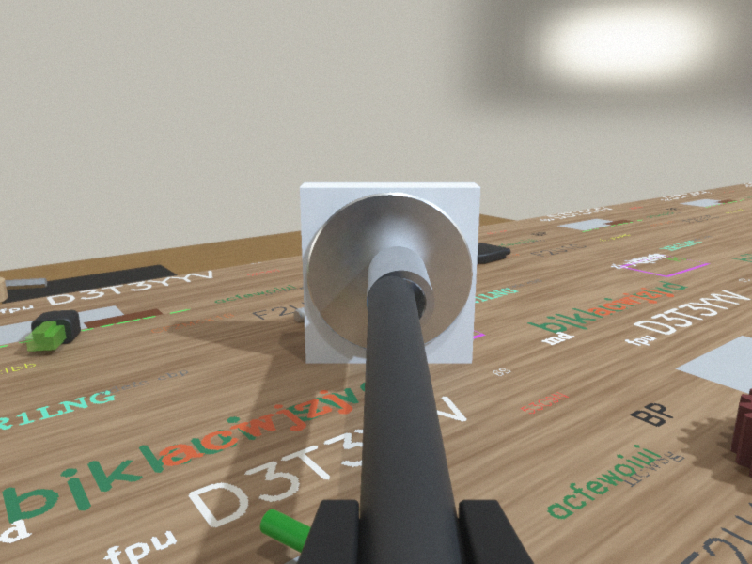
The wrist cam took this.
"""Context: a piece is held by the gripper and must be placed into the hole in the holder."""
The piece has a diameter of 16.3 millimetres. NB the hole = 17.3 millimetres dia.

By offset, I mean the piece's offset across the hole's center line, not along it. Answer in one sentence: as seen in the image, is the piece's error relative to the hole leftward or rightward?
Its error is leftward.
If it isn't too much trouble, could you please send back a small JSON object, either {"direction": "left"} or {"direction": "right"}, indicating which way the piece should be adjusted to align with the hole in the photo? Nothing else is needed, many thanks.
{"direction": "right"}
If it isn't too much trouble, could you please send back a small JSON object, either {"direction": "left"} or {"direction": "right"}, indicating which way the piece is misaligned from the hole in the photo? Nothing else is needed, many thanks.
{"direction": "left"}
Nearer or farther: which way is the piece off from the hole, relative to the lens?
Nearer
